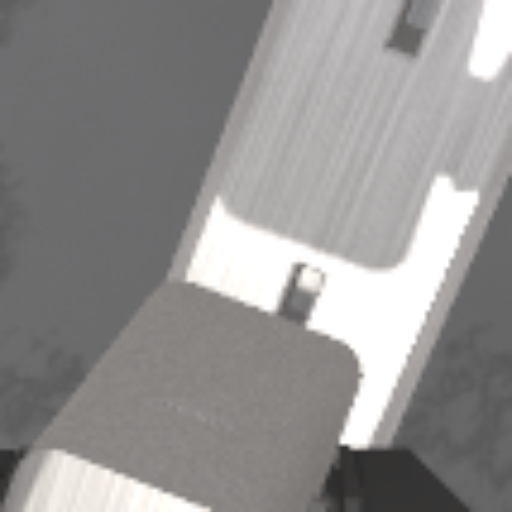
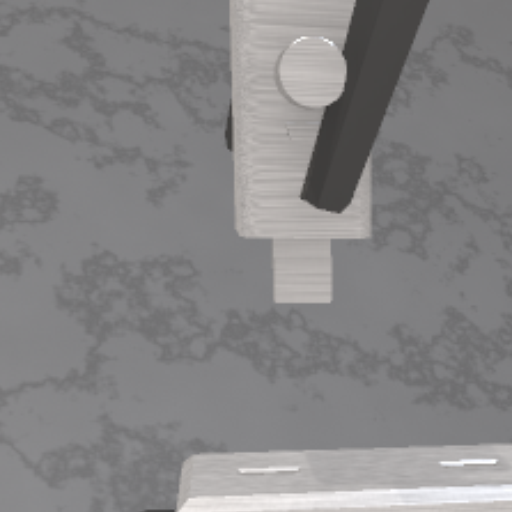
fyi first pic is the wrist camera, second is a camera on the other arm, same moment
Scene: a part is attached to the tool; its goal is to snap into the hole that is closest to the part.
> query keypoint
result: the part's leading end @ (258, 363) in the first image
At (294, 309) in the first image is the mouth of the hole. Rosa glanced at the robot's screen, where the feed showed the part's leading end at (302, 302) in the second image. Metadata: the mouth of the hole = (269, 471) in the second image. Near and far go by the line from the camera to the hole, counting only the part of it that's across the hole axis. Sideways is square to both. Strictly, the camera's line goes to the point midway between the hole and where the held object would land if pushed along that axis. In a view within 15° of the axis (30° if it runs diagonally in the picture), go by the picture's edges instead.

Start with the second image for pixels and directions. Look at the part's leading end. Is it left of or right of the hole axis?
right
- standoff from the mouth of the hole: 26.0 mm

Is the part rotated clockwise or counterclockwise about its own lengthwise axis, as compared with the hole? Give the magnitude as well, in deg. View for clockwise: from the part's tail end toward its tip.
counterclockwise, 2.6°
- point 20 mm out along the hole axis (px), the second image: (267, 342)
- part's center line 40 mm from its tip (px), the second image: (299, 16)

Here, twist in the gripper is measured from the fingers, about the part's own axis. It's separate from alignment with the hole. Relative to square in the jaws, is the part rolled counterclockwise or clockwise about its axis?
clockwise
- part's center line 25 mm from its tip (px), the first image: (184, 485)
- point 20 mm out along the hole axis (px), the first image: (247, 387)
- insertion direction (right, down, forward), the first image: [0.24, -0.32, 0.91]
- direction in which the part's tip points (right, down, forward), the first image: [0.24, -0.32, 0.91]
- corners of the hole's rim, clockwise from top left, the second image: (240, 469), (297, 467), (298, 472), (241, 474)
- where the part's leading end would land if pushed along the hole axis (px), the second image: (304, 470)
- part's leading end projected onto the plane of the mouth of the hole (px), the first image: (318, 264)
